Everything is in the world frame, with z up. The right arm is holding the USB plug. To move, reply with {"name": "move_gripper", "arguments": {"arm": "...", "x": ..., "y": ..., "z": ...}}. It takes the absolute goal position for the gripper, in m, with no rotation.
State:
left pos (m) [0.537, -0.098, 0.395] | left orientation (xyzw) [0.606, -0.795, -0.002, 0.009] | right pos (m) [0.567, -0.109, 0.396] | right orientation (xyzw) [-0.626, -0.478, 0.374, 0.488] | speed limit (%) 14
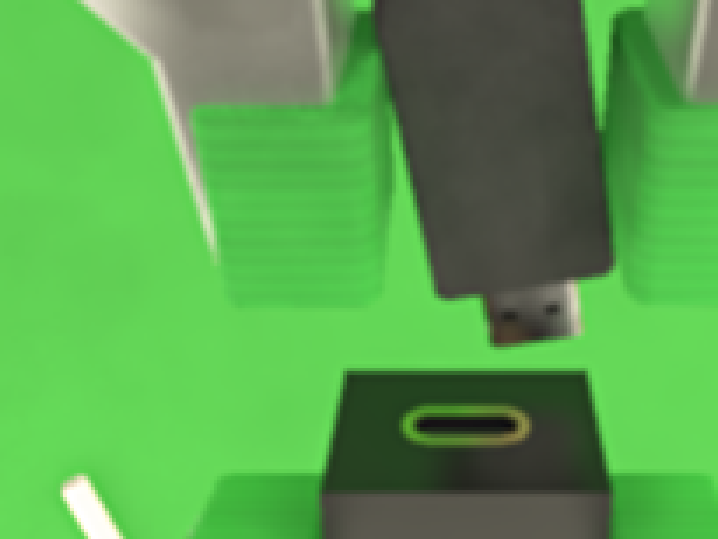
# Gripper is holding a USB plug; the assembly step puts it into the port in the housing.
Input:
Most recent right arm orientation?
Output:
[-0.626, -0.478, 0.374, 0.488]

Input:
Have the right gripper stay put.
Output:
{"name": "move_gripper", "arguments": {"arm": "right", "x": 0.567, "y": -0.109, "z": 0.396}}
